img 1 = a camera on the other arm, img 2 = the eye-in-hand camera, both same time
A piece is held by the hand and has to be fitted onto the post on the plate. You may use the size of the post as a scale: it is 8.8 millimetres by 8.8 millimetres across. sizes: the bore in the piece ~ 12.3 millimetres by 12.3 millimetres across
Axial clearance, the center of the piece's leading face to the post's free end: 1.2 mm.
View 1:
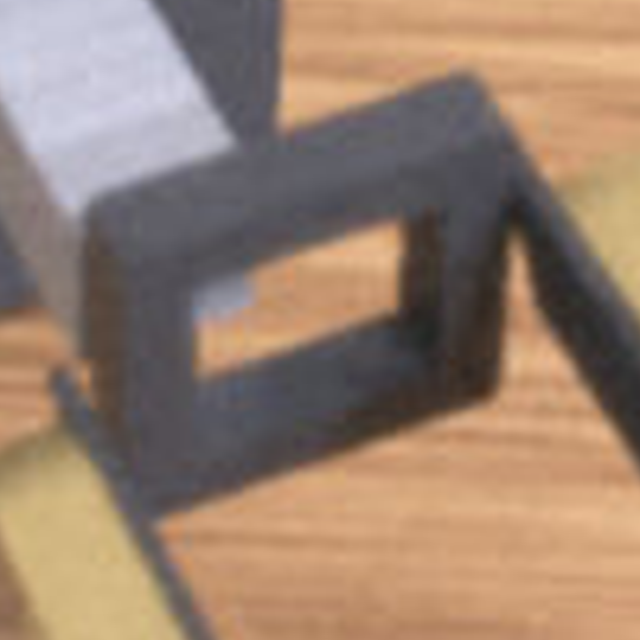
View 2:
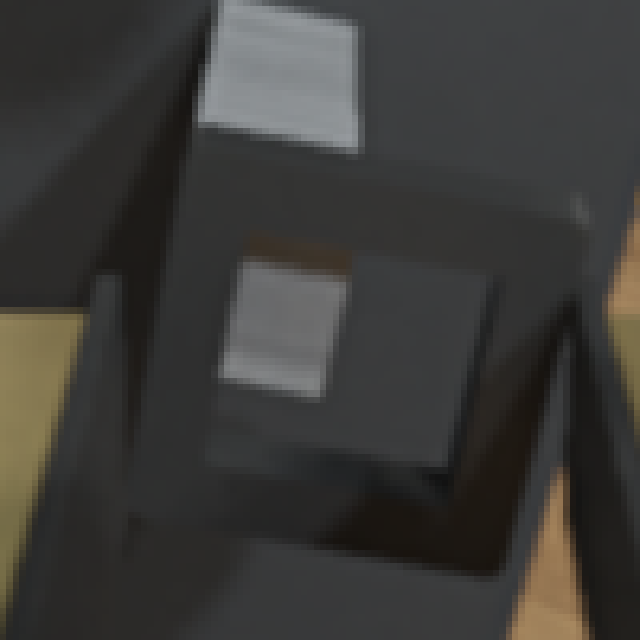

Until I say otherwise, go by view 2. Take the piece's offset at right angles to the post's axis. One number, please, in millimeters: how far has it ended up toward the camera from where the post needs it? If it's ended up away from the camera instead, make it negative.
-1 mm

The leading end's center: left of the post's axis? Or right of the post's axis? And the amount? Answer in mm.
Right, 5 mm

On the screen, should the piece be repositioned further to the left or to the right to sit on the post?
It should be repositioned further to the left.

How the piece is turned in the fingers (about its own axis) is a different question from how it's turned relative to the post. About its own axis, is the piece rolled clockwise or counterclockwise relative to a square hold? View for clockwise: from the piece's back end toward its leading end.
Clockwise
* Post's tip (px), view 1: [167, 275]
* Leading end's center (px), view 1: [279, 265]
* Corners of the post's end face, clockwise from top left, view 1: [78, 240], [257, 182], [252, 308], [79, 365]
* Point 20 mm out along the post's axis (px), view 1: [355, 604]
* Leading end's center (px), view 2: [351, 338]
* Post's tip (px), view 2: [252, 299]
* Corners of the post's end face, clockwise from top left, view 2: [183, 199], [358, 237], [319, 396], [149, 360]
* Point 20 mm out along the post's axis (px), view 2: [236, 471]
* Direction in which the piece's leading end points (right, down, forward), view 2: [0.00, -0.43, 0.90]
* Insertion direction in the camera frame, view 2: [0.00, -0.43, 0.90]
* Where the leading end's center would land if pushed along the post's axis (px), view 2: [351, 329]
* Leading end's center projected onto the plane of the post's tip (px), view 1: [269, 248]

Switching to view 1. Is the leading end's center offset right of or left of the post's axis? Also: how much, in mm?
Right, 5 mm

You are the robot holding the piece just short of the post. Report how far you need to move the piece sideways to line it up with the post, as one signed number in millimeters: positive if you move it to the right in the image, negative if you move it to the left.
-5 mm
